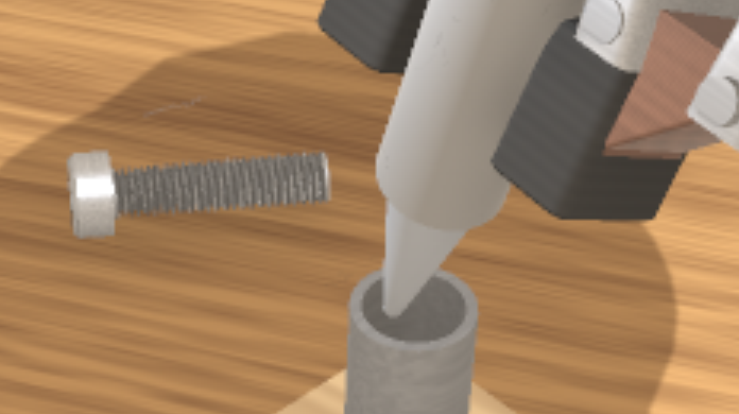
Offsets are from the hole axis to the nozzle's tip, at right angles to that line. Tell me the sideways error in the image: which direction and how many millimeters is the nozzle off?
Left, 2 mm
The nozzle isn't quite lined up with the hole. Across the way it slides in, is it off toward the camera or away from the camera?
toward
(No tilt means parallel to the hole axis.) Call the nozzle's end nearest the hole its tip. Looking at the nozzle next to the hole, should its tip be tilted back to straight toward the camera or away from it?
Its tip should be tilted back toward the camera.
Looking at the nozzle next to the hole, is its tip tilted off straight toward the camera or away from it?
Its tip is tilted off away from the camera.
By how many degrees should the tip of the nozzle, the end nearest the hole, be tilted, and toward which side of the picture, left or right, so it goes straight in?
10° to the right
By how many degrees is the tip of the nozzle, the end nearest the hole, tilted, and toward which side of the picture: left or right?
10° to the left
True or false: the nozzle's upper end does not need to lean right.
true
